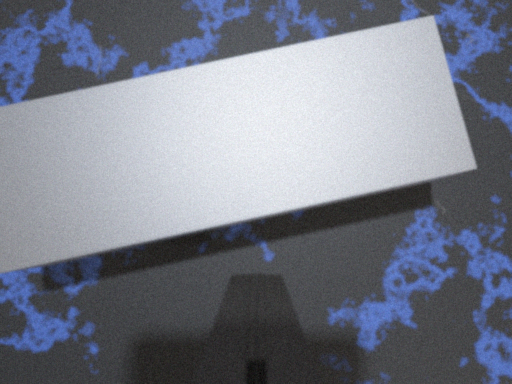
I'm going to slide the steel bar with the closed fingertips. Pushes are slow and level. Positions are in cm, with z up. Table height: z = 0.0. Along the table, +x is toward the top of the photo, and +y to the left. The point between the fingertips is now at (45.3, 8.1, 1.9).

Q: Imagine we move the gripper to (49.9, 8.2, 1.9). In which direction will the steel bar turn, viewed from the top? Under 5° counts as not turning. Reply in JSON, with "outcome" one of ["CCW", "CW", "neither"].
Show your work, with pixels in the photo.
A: The push goes from (256, 295) to (254, 129).
In the photo, it goes mostly up.
The center of mass is at (225, 150). Projected to the push's height, it's at (224, 146).
The push's line passes right of the center of mass.
Pushing up, right of the center of mass, turns it counterclockwise.
Answer: {"outcome": "CCW"}
